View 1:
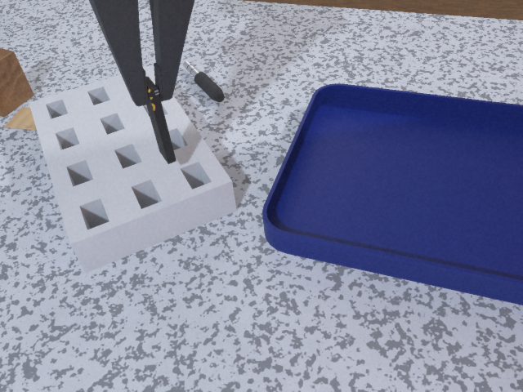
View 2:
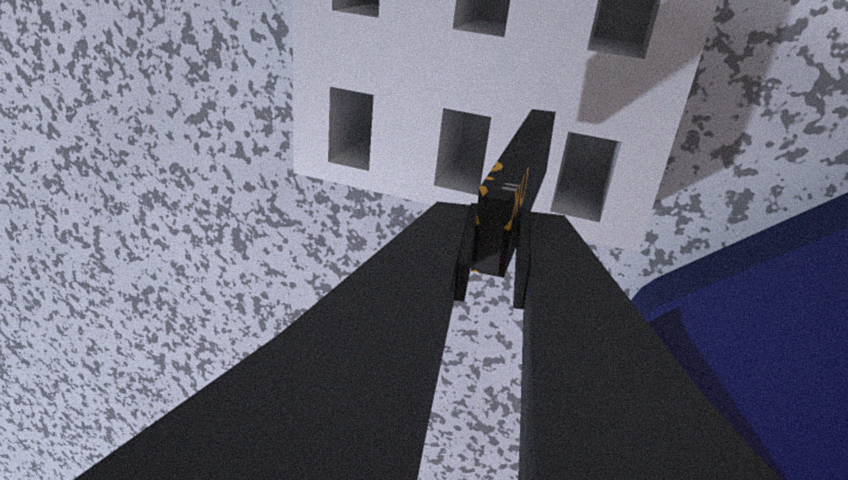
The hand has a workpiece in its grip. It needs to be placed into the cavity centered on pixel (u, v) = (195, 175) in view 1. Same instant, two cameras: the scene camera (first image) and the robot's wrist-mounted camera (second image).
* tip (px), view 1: (168, 157)
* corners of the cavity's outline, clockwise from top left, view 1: (180, 168), (198, 161), (211, 181), (192, 189)
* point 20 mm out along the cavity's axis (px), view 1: (190, 150)
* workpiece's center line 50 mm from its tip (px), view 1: (149, 88)
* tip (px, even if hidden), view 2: (539, 140)
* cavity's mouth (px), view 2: (584, 178)
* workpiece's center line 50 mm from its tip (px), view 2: (496, 225)
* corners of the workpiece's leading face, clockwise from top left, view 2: (535, 112), (551, 114), (543, 166), (528, 164)
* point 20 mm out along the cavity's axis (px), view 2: (577, 207)
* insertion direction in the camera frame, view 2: [0.31, -0.42, 0.85]
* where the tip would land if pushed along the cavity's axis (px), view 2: (546, 127)
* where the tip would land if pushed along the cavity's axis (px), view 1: (172, 171)

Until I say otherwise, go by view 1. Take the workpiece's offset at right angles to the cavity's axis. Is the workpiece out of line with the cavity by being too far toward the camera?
No

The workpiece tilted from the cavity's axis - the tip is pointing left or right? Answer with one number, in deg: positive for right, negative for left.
0.0

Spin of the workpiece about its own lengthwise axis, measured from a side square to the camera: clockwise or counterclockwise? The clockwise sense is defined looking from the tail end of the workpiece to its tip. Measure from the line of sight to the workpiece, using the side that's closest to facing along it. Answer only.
counterclockwise

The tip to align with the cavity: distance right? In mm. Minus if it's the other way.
13.9

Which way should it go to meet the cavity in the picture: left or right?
Right

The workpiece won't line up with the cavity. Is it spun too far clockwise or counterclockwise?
It's spun 3.2° too far counterclockwise.
